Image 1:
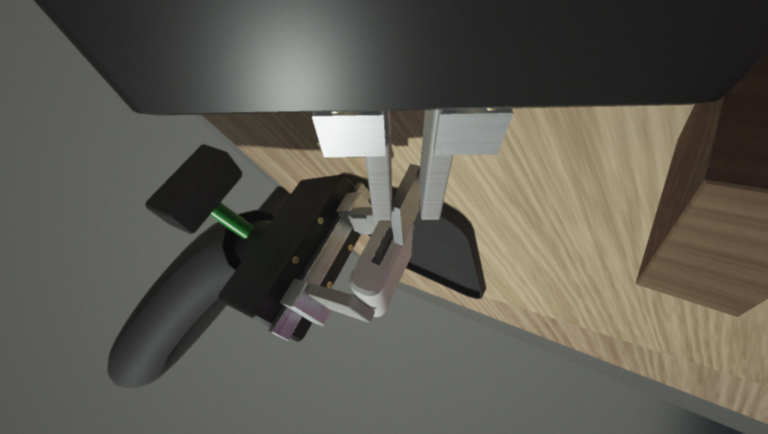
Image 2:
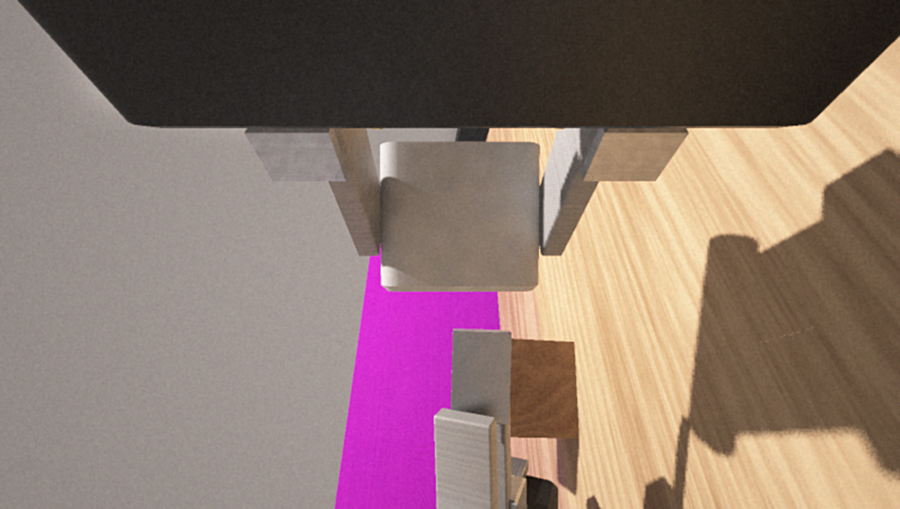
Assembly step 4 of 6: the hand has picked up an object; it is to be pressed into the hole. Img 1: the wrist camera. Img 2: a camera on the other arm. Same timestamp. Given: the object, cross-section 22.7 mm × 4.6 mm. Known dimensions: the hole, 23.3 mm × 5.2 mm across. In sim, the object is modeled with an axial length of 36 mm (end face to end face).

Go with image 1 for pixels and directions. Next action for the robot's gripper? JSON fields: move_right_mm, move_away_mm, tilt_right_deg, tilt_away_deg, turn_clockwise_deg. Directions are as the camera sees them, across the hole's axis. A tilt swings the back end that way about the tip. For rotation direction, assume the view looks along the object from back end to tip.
{"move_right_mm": -12.7, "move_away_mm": -2.3, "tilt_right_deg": 2, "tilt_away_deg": 1, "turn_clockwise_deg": 1}
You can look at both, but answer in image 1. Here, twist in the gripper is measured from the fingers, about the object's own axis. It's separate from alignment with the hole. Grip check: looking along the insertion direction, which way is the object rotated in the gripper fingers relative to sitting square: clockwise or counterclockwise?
Clockwise
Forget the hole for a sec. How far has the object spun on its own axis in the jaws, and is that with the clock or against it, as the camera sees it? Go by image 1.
23.1 degrees with the clock
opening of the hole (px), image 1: [384, 245]
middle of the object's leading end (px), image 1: [407, 225]
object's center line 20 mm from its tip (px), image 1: [406, 205]
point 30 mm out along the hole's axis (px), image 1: [381, 218]
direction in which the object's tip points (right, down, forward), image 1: [0.09, 0.49, 0.87]
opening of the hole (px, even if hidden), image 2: [463, 288]
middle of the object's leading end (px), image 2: [481, 330]
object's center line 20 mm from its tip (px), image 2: [480, 381]
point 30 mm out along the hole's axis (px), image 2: [463, 370]
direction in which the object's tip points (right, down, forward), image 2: [0.03, -1.00, -0.01]
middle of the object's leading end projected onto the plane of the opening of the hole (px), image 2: [482, 284]
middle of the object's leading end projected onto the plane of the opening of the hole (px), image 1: [407, 240]
